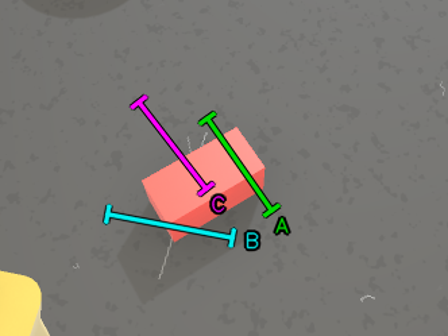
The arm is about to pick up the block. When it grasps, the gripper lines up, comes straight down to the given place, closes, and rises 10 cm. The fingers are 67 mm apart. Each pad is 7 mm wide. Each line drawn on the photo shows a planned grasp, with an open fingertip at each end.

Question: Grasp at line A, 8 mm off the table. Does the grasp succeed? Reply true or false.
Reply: true
